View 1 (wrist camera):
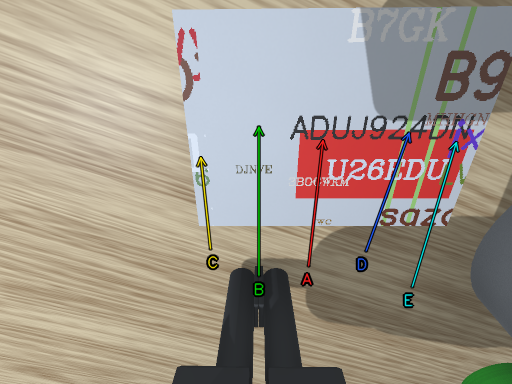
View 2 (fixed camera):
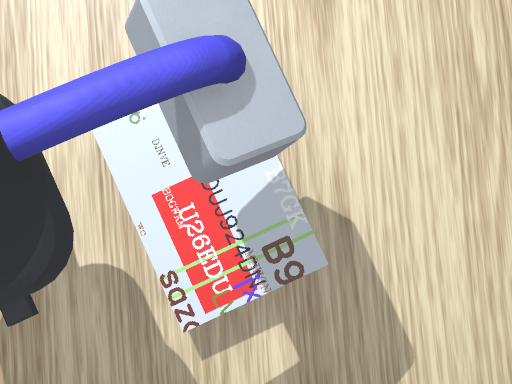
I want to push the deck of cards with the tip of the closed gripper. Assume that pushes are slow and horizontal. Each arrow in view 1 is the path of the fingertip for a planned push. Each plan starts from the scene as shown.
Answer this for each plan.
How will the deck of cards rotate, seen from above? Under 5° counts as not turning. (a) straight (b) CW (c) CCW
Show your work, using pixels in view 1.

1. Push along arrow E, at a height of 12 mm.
Center of mass: (325, 132)
Path: (412, 286) to (456, 142)
Looking along the push, its line passes 47 mm right of the center of mass.
Pushing on the right turns it counterclockwise.
Answer: c

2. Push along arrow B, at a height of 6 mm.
Center of mass: (325, 132)
Path: (258, 275) to (258, 127)
Looking along the push, its line passes 25 mm left of the center of mass.
Pushing on the left turns it clockwise.
Answer: b

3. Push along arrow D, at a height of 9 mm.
Center of mass: (325, 132)
Path: (366, 251) to (409, 133)
Looking along the push, its line passes 31 mm right of the center of mass.
Pushing on the right turns it counterclockwise.
Answer: c
